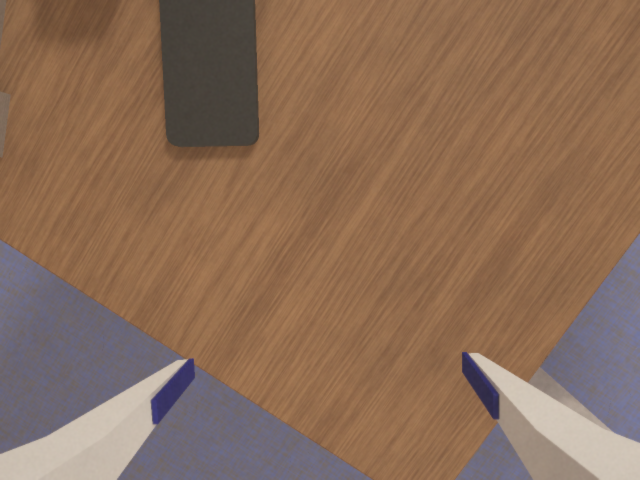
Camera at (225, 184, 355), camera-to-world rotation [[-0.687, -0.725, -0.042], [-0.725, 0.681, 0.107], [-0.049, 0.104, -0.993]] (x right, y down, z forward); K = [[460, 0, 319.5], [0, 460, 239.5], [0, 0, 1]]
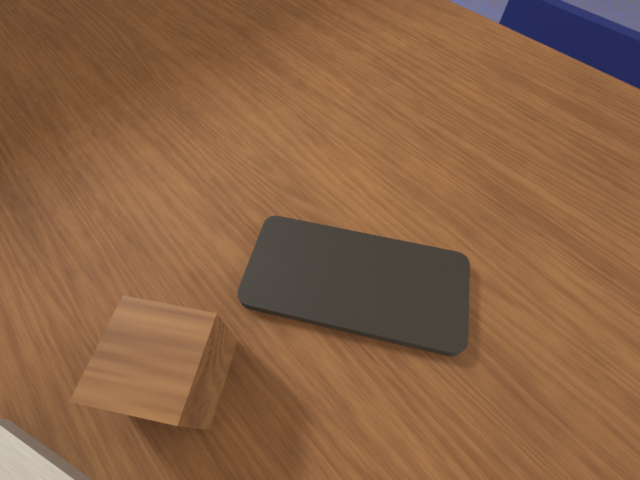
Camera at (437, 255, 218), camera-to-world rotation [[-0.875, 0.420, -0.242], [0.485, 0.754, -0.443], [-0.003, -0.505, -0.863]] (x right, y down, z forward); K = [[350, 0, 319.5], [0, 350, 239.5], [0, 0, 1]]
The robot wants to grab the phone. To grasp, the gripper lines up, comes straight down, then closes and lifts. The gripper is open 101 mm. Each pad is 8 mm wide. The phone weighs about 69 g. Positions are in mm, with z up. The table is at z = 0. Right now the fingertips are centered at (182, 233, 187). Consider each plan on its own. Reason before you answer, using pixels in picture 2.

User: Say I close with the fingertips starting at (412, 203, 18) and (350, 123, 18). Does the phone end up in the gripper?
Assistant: Open fingertips: (317, 330) and (338, 192)
Their height above the table: 18 mm
Way in: clear.
Between the pads: nothing. They close 9 mm short of it.
Answer: No

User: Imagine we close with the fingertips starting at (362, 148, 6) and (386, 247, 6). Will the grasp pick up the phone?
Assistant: Open fingertips: (341, 233) and (393, 379)
Their height above the table: 6 mm
Way in: a finger hits the phone at (346, 230).
Answer: No.

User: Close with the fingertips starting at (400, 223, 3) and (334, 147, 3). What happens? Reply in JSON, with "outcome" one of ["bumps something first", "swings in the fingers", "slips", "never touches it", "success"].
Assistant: Open fingertips: (350, 355) and (372, 217)
Their height above the table: 3 mm
Way in: clear.
The fingers overlap it by 5 mm from their tips.
Width at the pads: 69 mm
Once gripped, the pads press on it head-on.
Weight: about 69 g
Center of mass: (355, 279), 5 mm horizontally from the middle of where it's gripped
The pads can hold that.
Answer: {"outcome": "success"}
